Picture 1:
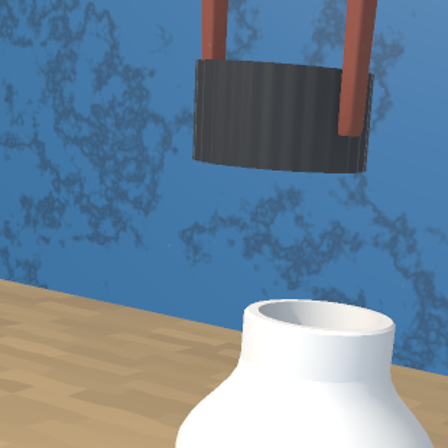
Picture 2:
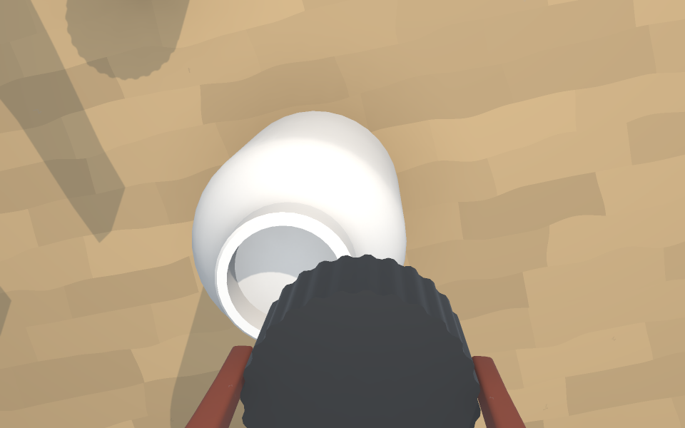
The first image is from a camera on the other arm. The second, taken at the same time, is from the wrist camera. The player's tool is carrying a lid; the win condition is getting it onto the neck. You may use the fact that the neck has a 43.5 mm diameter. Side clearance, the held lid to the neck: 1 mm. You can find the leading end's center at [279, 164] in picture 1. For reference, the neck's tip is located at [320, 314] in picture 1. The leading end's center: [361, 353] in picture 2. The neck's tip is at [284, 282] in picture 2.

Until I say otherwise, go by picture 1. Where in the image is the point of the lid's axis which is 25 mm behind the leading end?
[285, 76]
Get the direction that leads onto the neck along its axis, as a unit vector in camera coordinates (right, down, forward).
[-0.10, 0.97, 0.24]
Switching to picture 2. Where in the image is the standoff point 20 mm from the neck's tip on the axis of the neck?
[276, 306]
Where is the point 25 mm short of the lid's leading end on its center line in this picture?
[359, 399]
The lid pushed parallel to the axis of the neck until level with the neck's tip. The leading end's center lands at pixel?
[363, 295]
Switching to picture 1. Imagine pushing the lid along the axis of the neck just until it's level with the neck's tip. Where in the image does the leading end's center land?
[268, 297]
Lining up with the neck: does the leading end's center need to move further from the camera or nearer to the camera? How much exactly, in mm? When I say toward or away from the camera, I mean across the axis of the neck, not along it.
Nearer, 18.6 mm
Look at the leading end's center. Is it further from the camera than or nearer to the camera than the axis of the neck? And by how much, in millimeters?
Further, 18.6 mm
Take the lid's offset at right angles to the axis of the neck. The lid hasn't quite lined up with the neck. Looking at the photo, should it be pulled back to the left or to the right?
It should be pulled back to the right.
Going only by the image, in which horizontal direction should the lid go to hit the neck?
Rightward
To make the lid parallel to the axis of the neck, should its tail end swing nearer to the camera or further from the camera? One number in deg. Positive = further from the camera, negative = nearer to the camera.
2
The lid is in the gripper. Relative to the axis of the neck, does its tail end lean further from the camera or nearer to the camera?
Nearer
